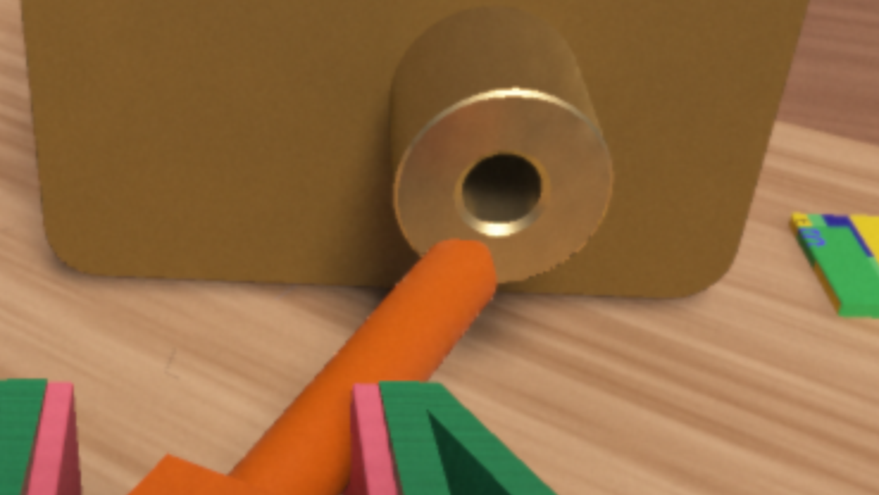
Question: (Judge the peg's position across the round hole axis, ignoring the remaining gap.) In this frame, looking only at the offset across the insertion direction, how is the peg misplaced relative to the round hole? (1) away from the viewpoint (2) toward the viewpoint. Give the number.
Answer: 1
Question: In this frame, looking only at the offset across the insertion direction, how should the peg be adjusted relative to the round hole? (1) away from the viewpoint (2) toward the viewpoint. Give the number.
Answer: 2
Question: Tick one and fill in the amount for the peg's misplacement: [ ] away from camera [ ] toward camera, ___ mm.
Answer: Away from camera, 1.6 mm
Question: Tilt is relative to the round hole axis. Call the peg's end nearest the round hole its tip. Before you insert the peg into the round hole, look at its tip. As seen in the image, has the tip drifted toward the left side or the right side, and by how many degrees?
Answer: The right side, 23 degrees
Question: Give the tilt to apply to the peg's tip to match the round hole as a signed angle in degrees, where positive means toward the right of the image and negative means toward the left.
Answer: -23°
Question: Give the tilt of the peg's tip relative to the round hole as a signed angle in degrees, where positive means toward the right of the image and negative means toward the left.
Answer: +23°
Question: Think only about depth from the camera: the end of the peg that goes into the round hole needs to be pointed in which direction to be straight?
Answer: Toward the camera
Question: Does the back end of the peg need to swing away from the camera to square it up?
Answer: Yes
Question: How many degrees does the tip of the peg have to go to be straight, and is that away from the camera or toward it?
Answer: 9°, toward the camera
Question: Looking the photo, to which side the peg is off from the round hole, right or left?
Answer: Left
